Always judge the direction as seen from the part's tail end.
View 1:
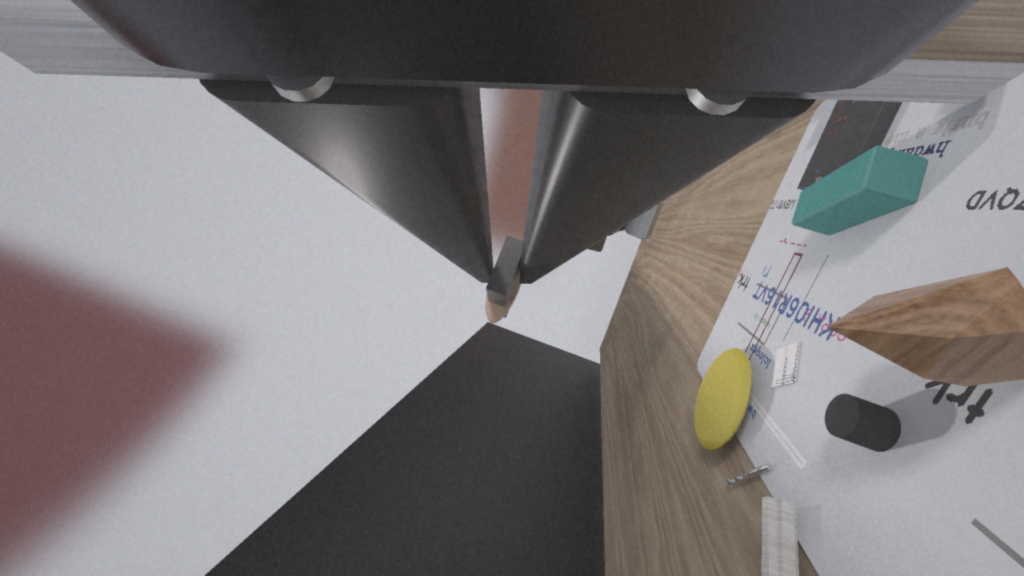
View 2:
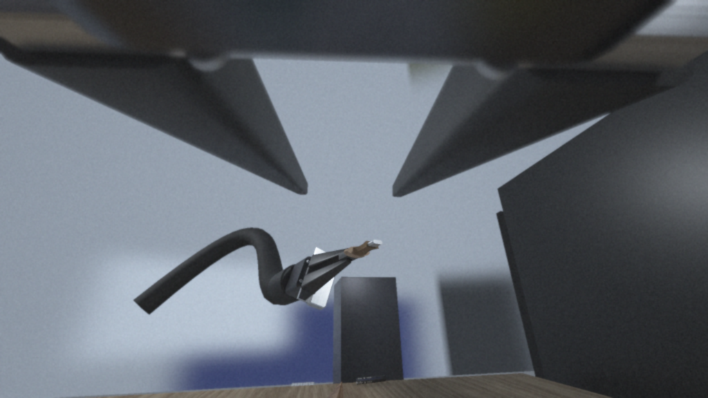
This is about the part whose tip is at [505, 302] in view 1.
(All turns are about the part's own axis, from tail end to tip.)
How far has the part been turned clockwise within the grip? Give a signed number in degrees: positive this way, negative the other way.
20
